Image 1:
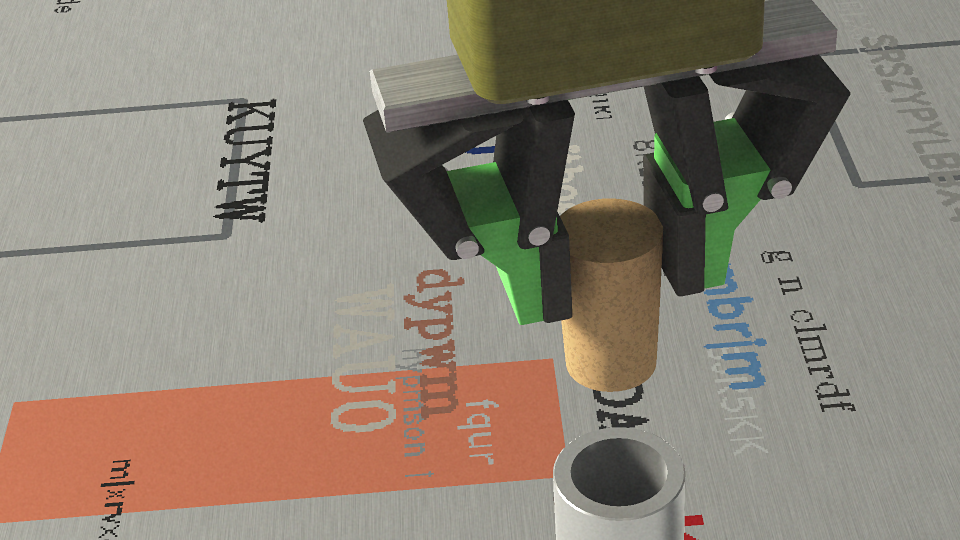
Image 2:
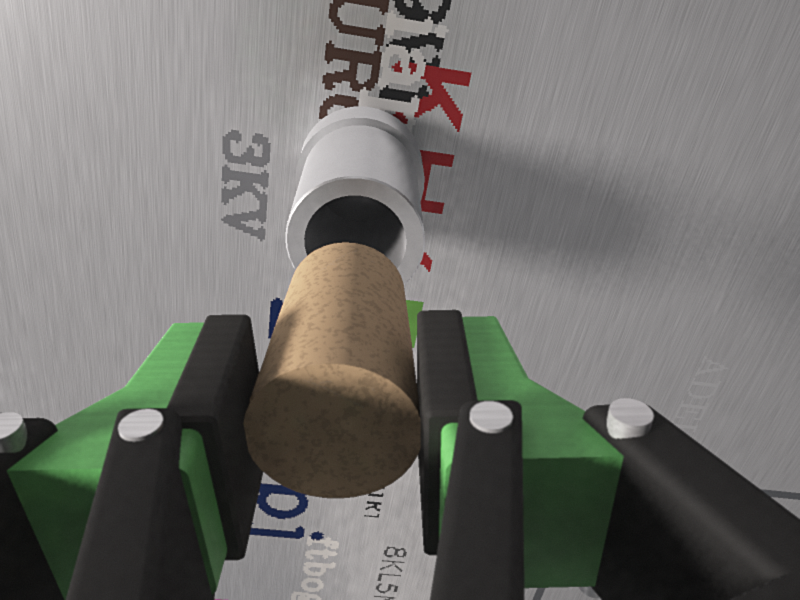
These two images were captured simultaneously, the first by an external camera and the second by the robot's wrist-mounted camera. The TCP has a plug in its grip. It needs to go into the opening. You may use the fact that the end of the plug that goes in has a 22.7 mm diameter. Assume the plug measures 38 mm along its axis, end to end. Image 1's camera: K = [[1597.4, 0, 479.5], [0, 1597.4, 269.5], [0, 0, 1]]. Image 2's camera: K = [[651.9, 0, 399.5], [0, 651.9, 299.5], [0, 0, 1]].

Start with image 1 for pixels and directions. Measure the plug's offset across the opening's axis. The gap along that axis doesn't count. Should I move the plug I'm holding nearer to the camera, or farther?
I should move it nearer.

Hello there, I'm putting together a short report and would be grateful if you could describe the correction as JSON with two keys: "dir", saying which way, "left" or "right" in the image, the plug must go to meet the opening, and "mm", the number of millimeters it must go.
{"dir": "right", "mm": 1.5}

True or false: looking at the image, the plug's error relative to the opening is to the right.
False
